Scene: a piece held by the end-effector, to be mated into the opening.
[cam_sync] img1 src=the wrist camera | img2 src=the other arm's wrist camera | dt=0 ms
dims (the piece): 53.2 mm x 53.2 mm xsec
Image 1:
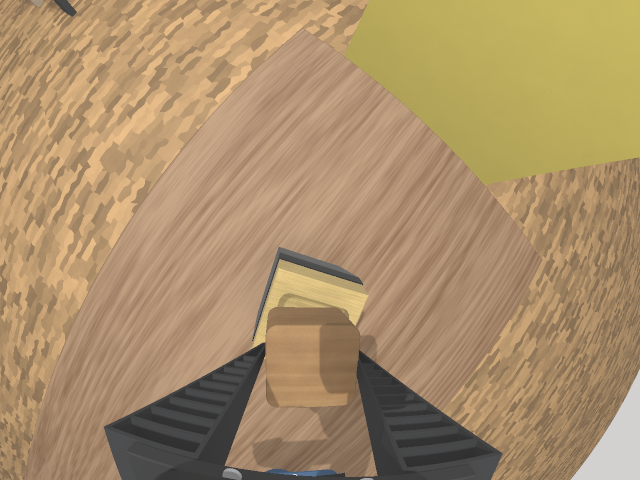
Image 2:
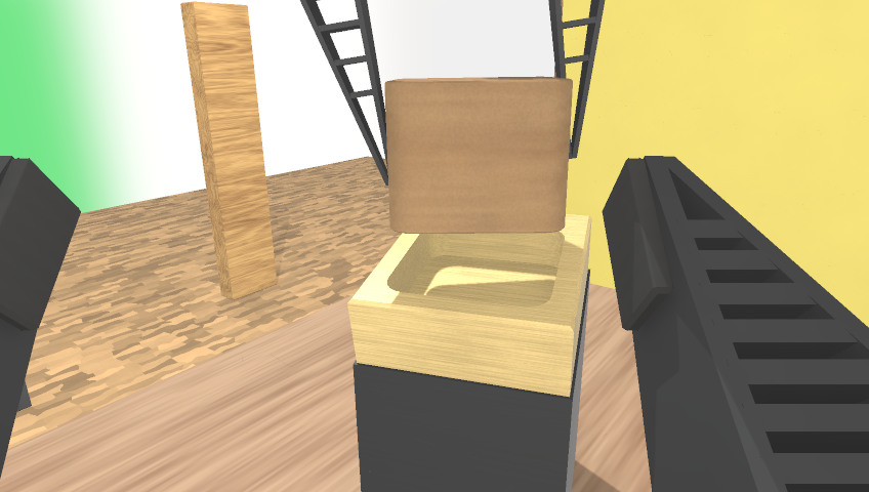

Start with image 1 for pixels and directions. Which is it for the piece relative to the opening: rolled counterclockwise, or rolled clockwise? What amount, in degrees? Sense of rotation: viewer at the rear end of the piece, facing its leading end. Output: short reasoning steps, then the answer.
Across its leading end, its midline runs from (267, 342) to (342, 342)
Matched to the opening, that would run from (269, 333) to (340, 352)
So it's rolled about 16° counterclockwise
Final answer: counterclockwise, 16°
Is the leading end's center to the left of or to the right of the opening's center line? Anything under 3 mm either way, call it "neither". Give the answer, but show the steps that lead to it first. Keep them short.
Leading end at (305, 343), opening at (306, 332)
Gap along the axis ≈ 17.4 mm
Pushed straight in, it lands at (304, 331)
Its miss has a component of 1.9 px left
Scale that way ≈ 1.32 px/mm
Offset = 1.9 / 1.32 = 1.4 mm
Final answer: neither
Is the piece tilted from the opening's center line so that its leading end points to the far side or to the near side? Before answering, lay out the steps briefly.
Leading end at (305, 343)
30 mm back along its center line: (310, 360)
If it were straight, that would be at (307, 367)
The difference has a component of 6.8 px to the near side
At about 1.29 px/mm, that's 6.8 / 1.29 = 5.3 mm
Its rear end leans asin(5.3 / 30) = 10° that way, so its leading end points to the far side
Final answer: far side
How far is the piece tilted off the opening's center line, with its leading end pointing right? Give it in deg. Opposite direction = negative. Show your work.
Leading end at (305, 343)
30 mm back along its center line: (310, 360)
If it were straight, that would be at (307, 367)
The difference has a component of 3.2 px right
At about 1.63 px/mm, that's 3.2 / 1.63 = 2.0 mm
Its rear end leans asin(2.0 / 30) = 4° that way, so its leading end points left
Final answer: -4
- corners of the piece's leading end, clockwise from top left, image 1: (267, 306), (344, 307), (339, 375), (267, 376)
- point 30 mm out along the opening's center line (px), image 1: (308, 353)
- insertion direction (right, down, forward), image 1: [-0.08, -0.20, 0.98]
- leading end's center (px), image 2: (474, 211)
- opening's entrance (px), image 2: (480, 257)
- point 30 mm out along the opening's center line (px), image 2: (478, 177)
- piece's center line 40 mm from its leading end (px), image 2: (475, 89)
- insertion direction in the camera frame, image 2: [0.06, 0.88, 0.47]
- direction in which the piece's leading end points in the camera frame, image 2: [0.01, 0.95, 0.30]
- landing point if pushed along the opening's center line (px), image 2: (475, 256)
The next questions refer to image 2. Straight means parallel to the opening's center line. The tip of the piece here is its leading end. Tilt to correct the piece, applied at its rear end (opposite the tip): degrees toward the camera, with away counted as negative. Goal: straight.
11°
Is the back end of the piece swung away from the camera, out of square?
Yes
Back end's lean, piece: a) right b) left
a
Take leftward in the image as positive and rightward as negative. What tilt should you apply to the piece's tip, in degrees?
-2°
